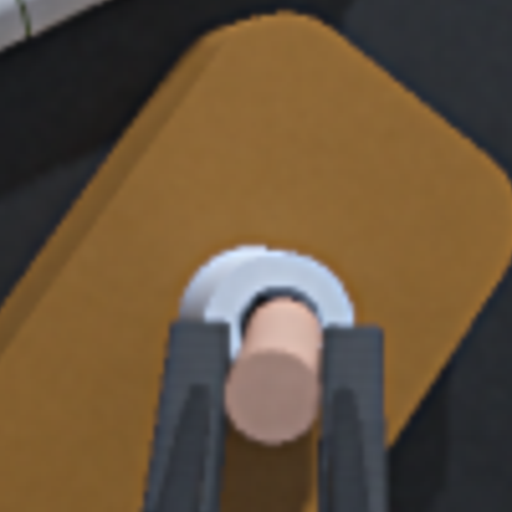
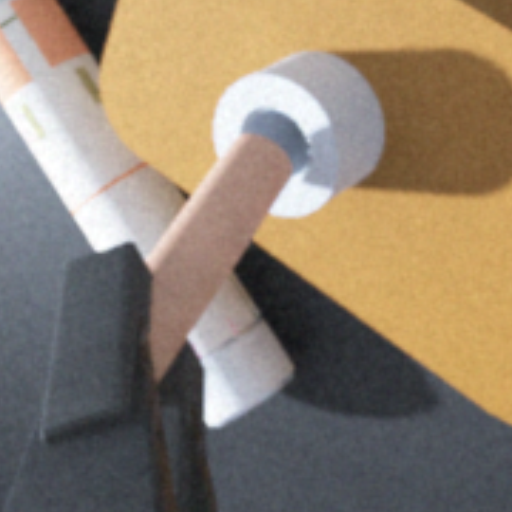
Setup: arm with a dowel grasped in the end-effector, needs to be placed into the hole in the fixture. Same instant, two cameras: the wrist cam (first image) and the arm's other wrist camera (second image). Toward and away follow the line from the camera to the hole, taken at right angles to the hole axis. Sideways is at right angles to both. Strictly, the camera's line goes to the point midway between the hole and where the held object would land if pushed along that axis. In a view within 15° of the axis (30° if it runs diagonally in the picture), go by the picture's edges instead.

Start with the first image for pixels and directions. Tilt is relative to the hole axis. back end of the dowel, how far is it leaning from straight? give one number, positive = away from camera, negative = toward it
-18.5°
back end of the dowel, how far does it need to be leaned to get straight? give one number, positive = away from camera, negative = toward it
+18.5°
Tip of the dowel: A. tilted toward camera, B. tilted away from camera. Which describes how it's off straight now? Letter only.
B
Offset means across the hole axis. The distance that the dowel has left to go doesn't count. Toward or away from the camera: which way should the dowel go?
Away from the camera
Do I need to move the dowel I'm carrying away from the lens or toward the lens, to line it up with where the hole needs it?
I need to move it away from the lens.
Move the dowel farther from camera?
Yes
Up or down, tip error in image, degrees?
Up 8.3°
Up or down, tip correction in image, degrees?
Down 8.3°
